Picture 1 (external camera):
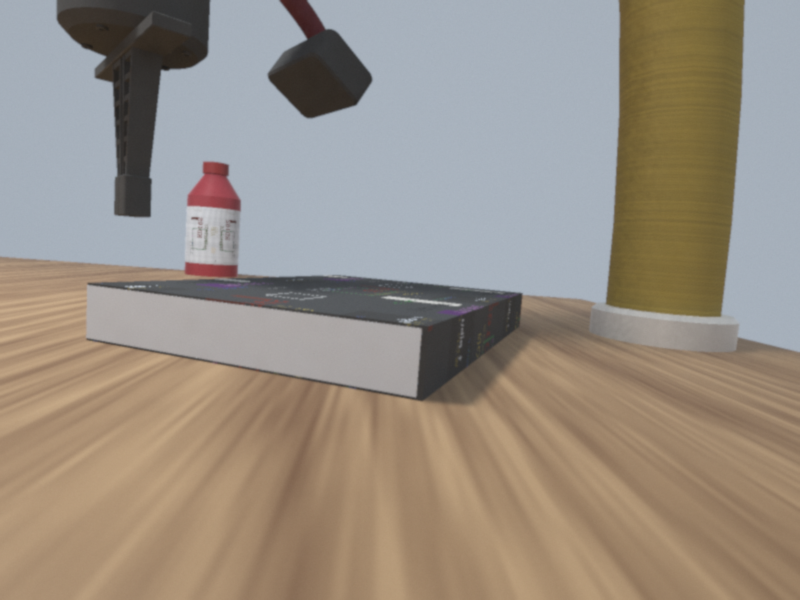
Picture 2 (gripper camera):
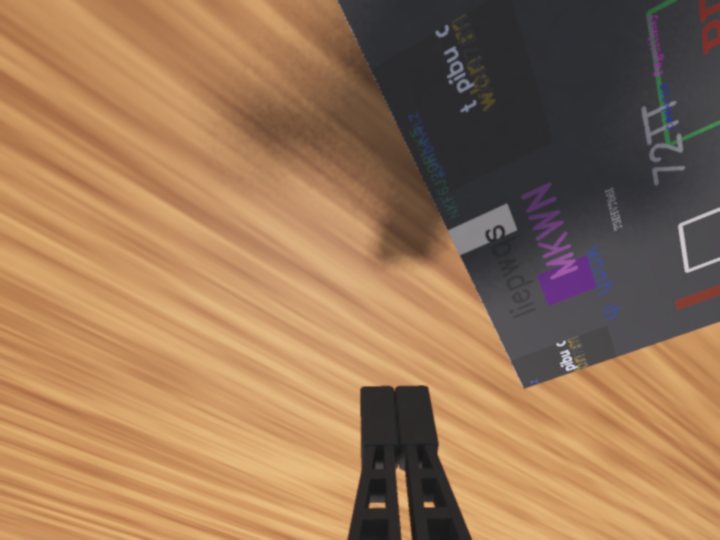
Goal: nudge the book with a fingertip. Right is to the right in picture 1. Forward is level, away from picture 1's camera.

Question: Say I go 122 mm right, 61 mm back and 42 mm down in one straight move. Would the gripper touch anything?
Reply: Yes.
